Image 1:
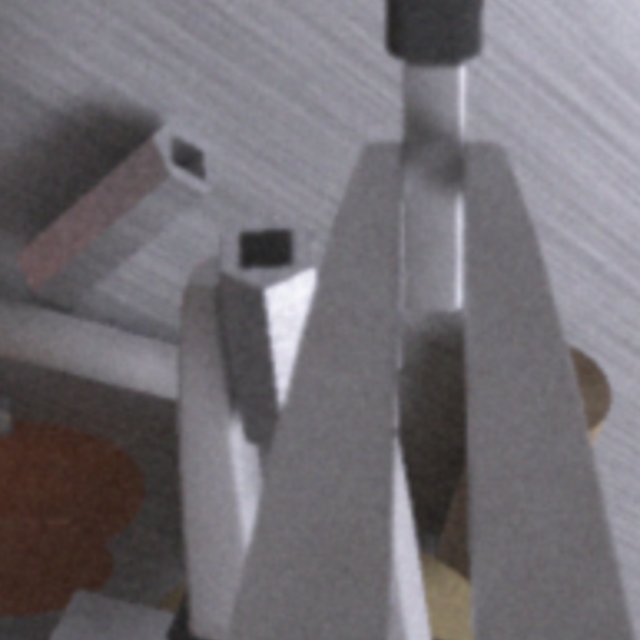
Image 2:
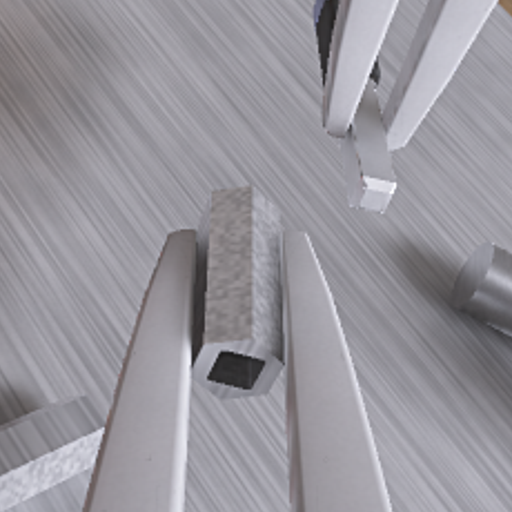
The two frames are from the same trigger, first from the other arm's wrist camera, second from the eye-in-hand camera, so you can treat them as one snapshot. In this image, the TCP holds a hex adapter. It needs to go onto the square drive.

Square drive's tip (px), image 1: x=432, y=297
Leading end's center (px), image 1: x=265, y=248
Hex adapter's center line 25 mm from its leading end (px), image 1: x=281, y=376
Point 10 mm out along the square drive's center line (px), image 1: x=432, y=353
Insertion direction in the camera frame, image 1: [0.00, -0.72, -0.69]
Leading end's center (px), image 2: x=238, y=214
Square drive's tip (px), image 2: x=373, y=199
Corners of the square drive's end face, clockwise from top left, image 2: x=363, y=183, x=394, y=190, x=382, y=215, x=353, y=208
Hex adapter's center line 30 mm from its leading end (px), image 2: x=236, y=346
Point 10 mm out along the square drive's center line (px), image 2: x=380, y=237
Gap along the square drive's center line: 0.3 mm
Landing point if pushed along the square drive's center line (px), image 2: x=238, y=213
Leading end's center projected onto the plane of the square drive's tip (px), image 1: x=265, y=246

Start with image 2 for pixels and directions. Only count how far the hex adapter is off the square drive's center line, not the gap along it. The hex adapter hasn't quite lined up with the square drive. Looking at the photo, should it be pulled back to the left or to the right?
It should be pulled back to the right.

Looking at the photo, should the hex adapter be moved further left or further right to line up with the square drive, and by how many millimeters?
Further right, 22.3 mm

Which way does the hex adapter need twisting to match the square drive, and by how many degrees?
Counterclockwise, 5°

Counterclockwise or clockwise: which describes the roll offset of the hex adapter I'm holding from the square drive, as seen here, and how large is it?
Clockwise, 5°.

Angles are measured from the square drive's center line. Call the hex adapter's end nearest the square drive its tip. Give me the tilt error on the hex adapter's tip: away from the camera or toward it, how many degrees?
Toward the camera, 2°

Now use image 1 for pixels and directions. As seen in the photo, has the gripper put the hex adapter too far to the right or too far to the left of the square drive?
It has put it too far to the left.

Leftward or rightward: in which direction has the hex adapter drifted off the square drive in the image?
Leftward

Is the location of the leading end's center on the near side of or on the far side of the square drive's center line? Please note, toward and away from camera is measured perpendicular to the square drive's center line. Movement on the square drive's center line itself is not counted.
Far side

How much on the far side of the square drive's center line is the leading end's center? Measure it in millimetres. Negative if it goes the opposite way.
10.3
